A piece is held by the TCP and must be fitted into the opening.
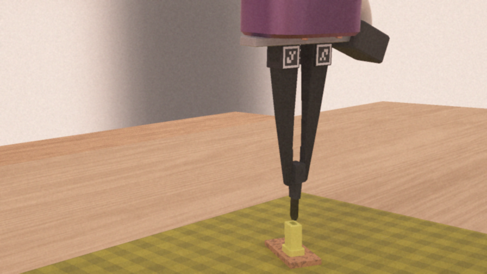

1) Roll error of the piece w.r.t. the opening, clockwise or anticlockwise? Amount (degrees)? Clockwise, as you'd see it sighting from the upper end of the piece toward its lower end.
Hard to tell from this view: probably between 7.0° clockwise and 38.0° anticlockwise. I'd look again from closer, or from another side.
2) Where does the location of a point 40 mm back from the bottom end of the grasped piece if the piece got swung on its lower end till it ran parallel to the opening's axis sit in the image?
(293, 169)
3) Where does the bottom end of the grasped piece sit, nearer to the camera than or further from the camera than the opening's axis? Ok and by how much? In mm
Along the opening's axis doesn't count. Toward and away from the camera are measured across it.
Can't tell exactly from this view: somewhere between 3.0 mm nearer and 8.0 mm further. I'd look again from closer, or from another side.
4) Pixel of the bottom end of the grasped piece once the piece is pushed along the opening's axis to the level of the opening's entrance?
(293, 222)
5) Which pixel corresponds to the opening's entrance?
(293, 223)
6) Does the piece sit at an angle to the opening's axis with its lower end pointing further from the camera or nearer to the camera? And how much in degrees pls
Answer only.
Further, 3.7°
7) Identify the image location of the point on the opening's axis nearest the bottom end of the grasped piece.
(293, 220)
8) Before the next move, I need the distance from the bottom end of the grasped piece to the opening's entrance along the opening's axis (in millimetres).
2.0 mm
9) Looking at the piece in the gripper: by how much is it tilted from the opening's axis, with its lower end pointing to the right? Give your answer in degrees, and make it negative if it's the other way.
-2.0
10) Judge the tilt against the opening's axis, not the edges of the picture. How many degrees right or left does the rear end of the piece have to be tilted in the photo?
2.0° left.
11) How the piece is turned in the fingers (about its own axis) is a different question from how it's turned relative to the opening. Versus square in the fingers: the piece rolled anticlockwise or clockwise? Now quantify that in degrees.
Hard to tell from this view: probably between 10.0° clockwise and 35.0° anticlockwise. A closer look or another angle would help.
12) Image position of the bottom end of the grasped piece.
(293, 219)
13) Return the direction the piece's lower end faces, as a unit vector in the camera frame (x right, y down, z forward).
[-0.01, 0.97, 0.23]
